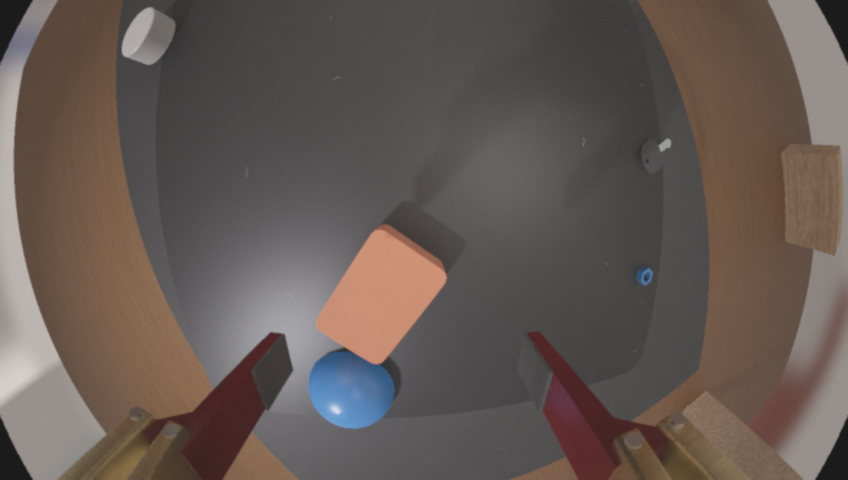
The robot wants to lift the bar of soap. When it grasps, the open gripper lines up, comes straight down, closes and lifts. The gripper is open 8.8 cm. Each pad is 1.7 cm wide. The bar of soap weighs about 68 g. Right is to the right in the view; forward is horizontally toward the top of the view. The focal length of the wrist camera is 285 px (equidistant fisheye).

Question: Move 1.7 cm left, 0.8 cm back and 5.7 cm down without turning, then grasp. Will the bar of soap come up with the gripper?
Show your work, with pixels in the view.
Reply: Open fingertips: [304, 310] and [456, 311]
Their height above the table: 3.1 cm
Way in: clear.
Between the pads: nothing. They close 0.8 cm short of it.
Answer: No.

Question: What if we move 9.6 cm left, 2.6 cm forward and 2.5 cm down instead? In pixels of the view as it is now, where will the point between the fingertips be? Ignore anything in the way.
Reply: [213, 266]

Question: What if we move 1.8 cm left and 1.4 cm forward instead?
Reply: [349, 324]
